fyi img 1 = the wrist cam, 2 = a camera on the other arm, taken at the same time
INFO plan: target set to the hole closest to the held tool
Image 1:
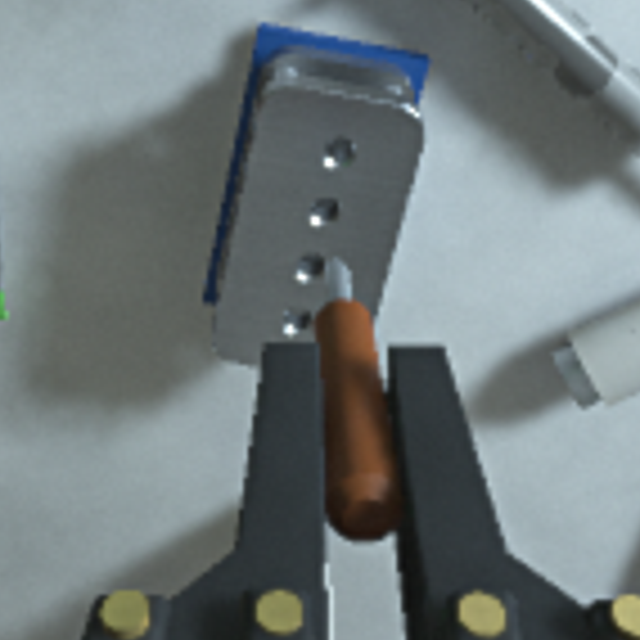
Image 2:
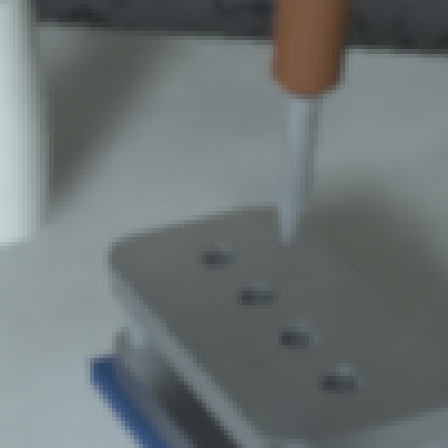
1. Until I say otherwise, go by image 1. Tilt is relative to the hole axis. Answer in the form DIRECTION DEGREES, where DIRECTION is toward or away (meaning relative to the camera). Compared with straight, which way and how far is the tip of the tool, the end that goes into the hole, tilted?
away 8
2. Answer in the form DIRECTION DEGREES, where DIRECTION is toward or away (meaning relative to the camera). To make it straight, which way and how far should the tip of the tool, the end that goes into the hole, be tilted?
toward 8
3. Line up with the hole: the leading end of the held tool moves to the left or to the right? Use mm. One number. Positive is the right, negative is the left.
-1
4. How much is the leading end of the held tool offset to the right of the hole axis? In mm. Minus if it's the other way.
+1
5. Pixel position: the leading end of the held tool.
x=334, y=257
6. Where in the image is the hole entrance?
x=325, y=211
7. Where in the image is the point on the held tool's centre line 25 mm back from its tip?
x=342, y=319
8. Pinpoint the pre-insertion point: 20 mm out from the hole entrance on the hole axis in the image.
x=329, y=263
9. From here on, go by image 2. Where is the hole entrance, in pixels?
x=297, y=335
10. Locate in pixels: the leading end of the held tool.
x=287, y=243
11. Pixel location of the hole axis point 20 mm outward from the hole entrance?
x=299, y=217
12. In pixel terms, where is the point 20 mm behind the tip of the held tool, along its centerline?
x=301, y=122
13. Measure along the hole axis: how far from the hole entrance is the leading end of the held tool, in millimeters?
16 mm
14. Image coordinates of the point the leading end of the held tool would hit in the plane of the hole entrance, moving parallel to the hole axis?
x=286, y=335
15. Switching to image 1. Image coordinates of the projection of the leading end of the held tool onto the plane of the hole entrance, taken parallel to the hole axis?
x=330, y=216
